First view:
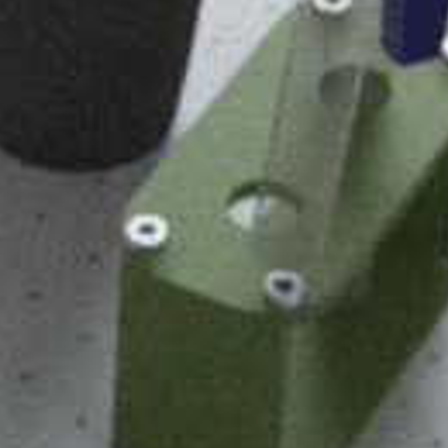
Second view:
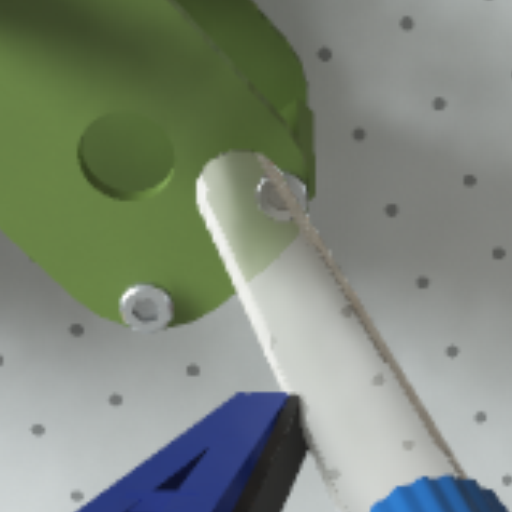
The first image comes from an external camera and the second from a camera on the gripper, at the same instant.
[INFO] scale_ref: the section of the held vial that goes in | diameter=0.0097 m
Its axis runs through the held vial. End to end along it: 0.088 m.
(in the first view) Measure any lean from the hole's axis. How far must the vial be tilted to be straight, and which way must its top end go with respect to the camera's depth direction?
11 degrees, top end away from the camera
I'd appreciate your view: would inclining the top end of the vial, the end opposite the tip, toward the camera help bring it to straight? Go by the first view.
No
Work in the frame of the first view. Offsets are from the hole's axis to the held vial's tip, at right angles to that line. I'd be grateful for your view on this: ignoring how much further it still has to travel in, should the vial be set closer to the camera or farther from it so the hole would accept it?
farther
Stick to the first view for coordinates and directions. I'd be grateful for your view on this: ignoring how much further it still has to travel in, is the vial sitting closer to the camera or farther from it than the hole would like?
closer
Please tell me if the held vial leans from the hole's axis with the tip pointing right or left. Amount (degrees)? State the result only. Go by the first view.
Left, 4°
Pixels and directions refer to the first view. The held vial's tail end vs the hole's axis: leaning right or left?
Right
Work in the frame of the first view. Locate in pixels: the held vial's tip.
(285, 246)
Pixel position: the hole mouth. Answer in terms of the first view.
(265, 205)
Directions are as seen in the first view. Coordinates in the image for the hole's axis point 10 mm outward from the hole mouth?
(269, 151)
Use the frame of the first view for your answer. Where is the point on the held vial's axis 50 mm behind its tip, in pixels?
(336, 14)
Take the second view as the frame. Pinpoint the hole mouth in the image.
(126, 156)
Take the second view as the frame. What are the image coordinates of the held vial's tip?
(239, 189)
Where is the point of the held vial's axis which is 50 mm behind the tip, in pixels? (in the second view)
(340, 378)
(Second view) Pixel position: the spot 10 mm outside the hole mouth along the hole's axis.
(117, 184)
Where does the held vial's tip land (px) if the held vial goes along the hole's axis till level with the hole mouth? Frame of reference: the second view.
(240, 177)
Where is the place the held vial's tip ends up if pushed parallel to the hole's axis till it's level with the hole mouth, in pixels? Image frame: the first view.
(282, 268)
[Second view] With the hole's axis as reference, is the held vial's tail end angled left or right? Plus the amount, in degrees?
Right, 11°
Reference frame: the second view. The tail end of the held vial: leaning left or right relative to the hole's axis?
Right
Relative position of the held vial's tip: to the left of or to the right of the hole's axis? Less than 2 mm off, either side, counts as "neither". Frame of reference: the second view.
Right
